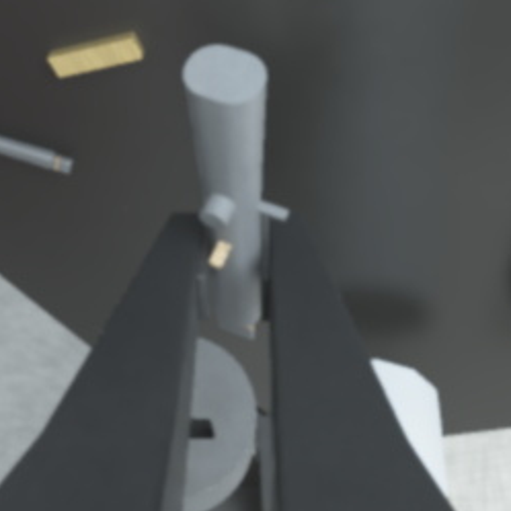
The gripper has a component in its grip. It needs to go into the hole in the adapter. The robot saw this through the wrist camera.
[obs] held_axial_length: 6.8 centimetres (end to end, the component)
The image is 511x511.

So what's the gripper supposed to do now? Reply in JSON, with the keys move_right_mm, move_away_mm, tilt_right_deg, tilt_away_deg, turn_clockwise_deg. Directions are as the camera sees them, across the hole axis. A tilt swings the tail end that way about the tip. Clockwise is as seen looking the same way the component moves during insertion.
{"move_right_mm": -8.7, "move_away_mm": -4.0, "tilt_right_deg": 2, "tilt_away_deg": 3, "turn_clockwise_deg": -21}
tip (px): [239, 323]
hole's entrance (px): [199, 428]
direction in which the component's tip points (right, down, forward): [0.02, 0.50, 0.86]
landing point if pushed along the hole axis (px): [236, 409]
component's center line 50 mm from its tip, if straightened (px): [244, 156]
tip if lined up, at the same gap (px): [189, 347]
